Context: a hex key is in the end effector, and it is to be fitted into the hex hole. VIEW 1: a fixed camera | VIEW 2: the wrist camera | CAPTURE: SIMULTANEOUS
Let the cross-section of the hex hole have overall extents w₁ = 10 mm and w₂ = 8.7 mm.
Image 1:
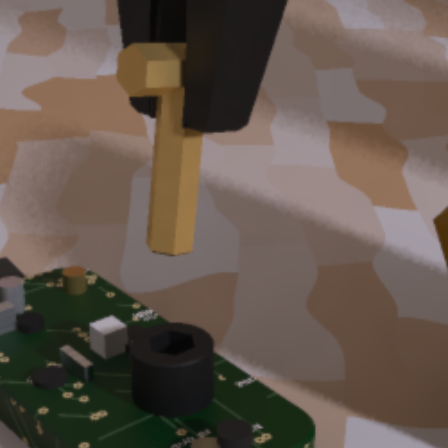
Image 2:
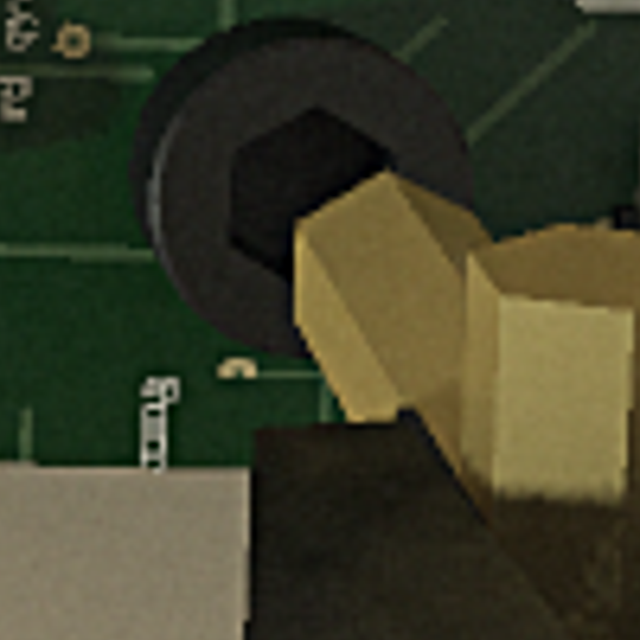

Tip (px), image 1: (168, 249)
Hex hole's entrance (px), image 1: (172, 342)
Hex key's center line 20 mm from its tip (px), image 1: (177, 148)
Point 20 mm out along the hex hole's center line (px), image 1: (169, 254)
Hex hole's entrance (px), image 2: (312, 200)
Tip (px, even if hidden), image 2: (380, 262)
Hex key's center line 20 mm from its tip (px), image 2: (484, 424)
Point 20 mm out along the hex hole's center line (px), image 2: (373, 261)
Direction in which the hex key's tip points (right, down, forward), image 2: [-0.05, -0.38, 0.92]
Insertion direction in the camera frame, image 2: [0.02, -0.21, 0.98]
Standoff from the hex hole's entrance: 0.021 m
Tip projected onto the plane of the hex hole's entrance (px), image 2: (315, 198)
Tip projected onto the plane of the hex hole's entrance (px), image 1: (171, 342)
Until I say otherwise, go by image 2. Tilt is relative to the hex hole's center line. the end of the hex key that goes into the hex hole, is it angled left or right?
left
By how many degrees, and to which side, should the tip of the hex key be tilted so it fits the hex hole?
4° to the right
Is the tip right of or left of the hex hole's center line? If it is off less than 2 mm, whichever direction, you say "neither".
neither
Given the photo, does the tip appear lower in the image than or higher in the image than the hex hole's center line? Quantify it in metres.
0.000 m
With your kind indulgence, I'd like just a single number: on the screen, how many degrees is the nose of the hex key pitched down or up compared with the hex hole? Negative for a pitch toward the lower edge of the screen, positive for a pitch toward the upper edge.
+10°
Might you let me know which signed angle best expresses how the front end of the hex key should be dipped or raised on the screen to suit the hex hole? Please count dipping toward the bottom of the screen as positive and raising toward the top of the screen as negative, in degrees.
+10°
